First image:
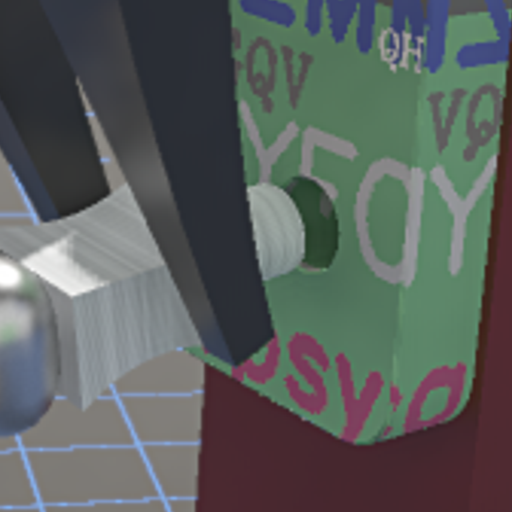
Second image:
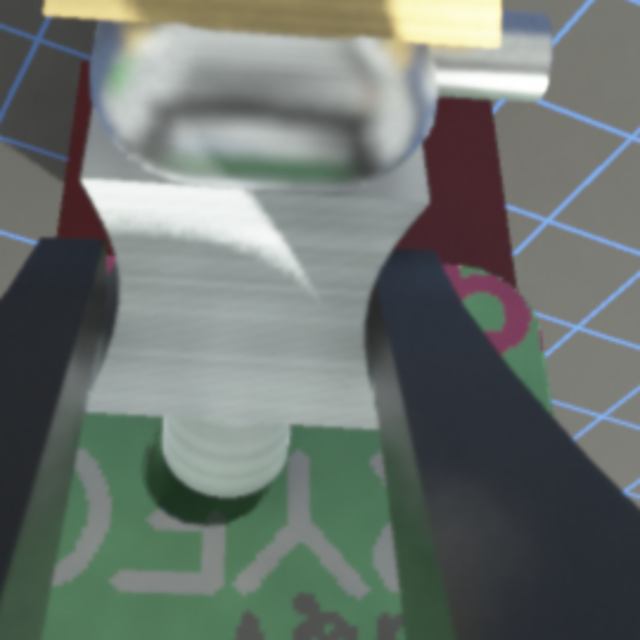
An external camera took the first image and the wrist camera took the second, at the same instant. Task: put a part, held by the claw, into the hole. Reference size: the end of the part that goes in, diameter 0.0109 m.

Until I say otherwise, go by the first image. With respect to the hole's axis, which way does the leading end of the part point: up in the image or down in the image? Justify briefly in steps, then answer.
Leading end at [278, 226]
30 mm back along its center line: [60, 302]
If it were straight, that would be at [66, 269]
The difference has a component of 31.6 px down in the image
At about 9.17 px/mm, that's 31.6 / 9.17 = 3.4 mm
Its back end leans asin(3.4 / 30) = 7° that way, so its leading end points up in the image
So: up

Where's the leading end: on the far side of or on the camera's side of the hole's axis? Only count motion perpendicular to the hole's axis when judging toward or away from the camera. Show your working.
The first image: leading end at [278, 226], hole at [305, 225]
The second image: leading end at [224, 448], hole at [208, 466]
Let g be the gap along the axis, d the offset away from the first image's camera, and s the offset downward in the first image
s ≈ -0.5 mm
In the first image it looks 3.2 mm out along the axis: 0.78 g + 0.63 d = 3.2
In the second image it looks 1.4 mm across the axis (right is positive): 0.92 d - 0.39 s = 1.4
Solving: g = 3.0 mm, d = 1.3 mm
So: far side

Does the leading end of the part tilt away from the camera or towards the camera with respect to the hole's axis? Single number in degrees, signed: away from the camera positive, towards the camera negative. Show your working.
Leading end at [278, 226]
30 mm back along its center line: [60, 302]
If it were straight, that would be at [66, 269]
The difference has a component of 15.3 px away from the camera
At about 4.88 px/mm, that's 15.3 / 4.88 = 3.1 mm
Its back end leans asin(3.1 / 30) = 6° that way, so its leading end points towards the camera
So: -6
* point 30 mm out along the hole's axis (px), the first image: [96, 268]
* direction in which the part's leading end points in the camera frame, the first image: [0.81, -0.26, 0.52]
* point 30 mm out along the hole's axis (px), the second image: [210, 253]
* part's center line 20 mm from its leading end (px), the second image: [241, 282]
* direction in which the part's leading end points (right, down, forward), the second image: [-0.07, 0.75, 0.65]
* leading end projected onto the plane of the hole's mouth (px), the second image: [224, 466]
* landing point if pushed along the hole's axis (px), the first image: [298, 222]

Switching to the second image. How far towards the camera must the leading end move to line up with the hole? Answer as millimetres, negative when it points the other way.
0.1
